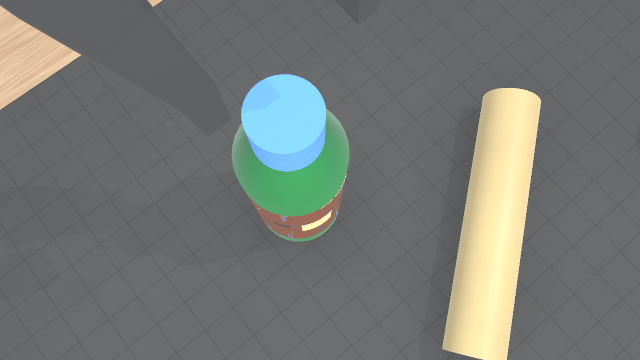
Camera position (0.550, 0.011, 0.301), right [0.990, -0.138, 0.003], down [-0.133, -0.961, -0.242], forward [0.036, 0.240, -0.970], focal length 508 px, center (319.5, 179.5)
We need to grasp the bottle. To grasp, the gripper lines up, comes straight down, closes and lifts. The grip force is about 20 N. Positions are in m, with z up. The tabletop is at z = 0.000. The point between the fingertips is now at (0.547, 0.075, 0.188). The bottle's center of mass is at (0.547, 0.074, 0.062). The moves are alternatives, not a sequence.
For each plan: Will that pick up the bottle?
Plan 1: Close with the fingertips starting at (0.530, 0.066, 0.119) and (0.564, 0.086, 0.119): Yes.
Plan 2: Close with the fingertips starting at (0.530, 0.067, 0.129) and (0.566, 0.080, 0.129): Yes.
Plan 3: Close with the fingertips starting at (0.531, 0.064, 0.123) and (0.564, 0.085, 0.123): Yes.
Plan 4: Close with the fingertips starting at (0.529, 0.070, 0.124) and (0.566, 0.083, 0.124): Yes.
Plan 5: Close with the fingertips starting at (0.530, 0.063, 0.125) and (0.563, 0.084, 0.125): Yes.
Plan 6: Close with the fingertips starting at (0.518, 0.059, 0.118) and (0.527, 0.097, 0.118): No.
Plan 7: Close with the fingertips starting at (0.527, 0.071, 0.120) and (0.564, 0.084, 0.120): Yes.
